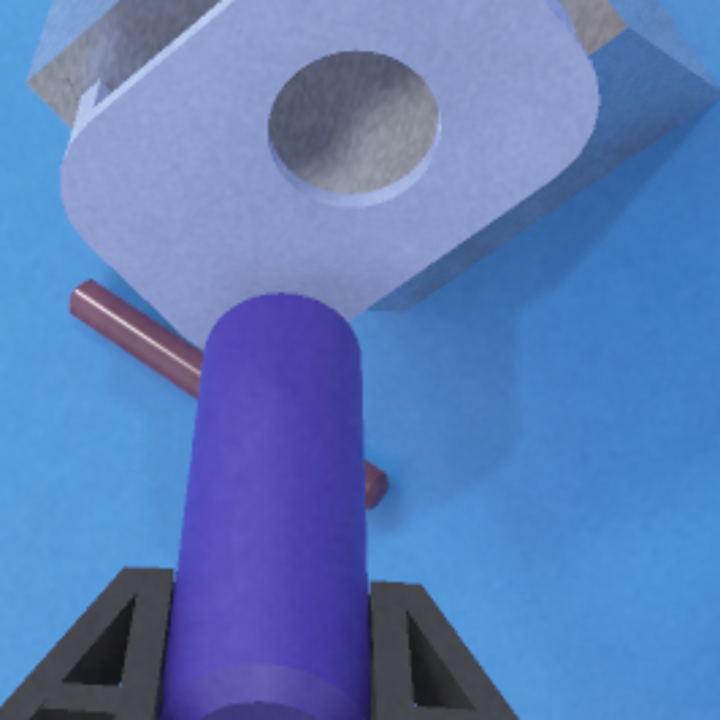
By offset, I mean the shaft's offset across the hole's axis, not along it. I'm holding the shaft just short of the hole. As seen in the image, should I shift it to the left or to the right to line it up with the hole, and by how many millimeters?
To the right, 7.9 mm

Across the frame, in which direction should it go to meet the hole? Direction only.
right

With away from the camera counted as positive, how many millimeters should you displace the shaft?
-24.9 mm

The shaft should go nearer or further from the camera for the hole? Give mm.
Nearer, 24.9 mm.

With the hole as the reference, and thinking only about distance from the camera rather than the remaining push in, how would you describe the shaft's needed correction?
Closer to the camera
